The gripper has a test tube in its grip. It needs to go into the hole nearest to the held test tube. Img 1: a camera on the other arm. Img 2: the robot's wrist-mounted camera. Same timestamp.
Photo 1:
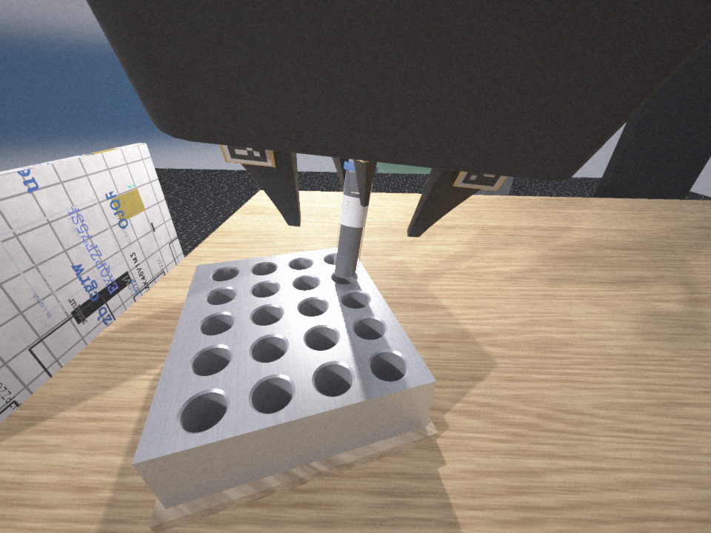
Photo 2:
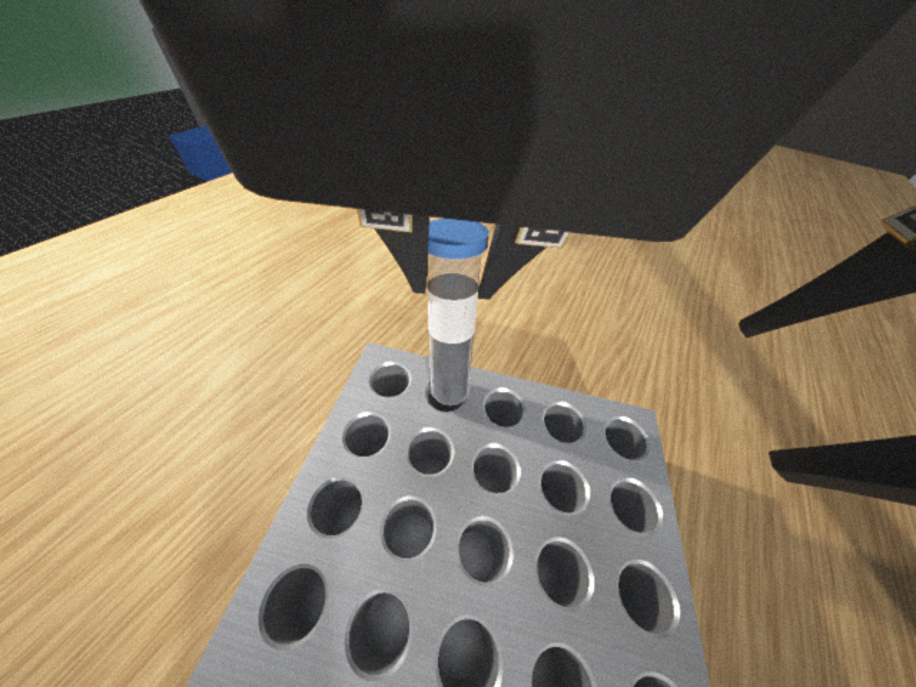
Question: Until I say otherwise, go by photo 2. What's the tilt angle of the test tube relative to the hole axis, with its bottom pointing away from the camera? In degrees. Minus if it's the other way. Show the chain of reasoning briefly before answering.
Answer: Bottom at (450, 390)
50 mm back along its center line: (451, 327)
If it were straight, that would be at (456, 341)
The difference has a component of 14.0 px further from the camera
At about 1.55 px/mm, that's 14.0 / 1.55 = 9.0 mm
Its top leans asin(9.0 / 50) = 10° that way, so its bottom points nearer to the camera
So: -10

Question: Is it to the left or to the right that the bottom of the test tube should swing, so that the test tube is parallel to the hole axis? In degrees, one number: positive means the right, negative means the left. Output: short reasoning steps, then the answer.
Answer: Bottom at (450, 390)
50 mm back along its center line: (451, 327)
If it were straight, that would be at (456, 341)
The difference has a component of 6.5 px to the left
At about 2.0 px/mm, that's 6.5 / 2.0 = 3.2 mm
Its top leans asin(3.2 / 50) = 4° that way, so its bottom points to the right
So: -4

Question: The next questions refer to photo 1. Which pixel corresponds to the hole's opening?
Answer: (344, 276)

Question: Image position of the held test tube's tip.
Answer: (344, 273)

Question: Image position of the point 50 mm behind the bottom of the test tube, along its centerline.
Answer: (352, 223)

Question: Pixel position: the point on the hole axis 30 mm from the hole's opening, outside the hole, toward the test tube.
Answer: (344, 249)

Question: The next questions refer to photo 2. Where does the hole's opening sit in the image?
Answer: (446, 393)

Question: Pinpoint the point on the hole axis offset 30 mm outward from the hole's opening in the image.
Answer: (449, 367)

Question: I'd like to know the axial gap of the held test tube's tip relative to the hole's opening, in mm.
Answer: 4.7 mm

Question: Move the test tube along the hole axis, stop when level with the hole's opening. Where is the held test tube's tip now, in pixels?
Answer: (449, 394)

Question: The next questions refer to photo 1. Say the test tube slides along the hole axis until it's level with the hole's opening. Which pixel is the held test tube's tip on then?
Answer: (344, 278)

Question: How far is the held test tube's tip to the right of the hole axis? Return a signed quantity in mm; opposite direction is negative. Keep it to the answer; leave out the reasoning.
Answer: 0.3
